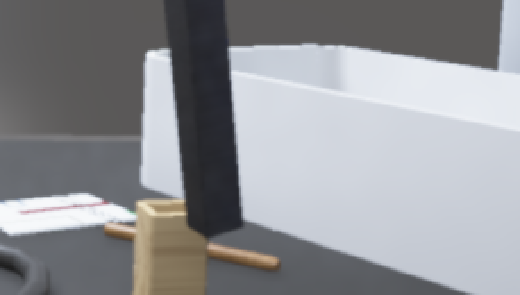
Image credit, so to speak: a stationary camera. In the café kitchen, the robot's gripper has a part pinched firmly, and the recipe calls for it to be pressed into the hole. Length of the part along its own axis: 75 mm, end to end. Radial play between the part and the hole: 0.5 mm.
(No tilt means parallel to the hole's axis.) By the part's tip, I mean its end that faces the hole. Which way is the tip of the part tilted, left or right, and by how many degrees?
Right, 7 degrees
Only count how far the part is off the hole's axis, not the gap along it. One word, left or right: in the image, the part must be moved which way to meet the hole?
left
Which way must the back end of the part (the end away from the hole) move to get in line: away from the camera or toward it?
Away from the camera
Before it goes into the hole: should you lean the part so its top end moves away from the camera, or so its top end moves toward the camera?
away
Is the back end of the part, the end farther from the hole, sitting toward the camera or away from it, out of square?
Toward the camera
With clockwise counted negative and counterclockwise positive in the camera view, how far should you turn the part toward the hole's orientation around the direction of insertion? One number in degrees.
-11°
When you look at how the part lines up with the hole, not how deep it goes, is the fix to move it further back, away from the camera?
Yes
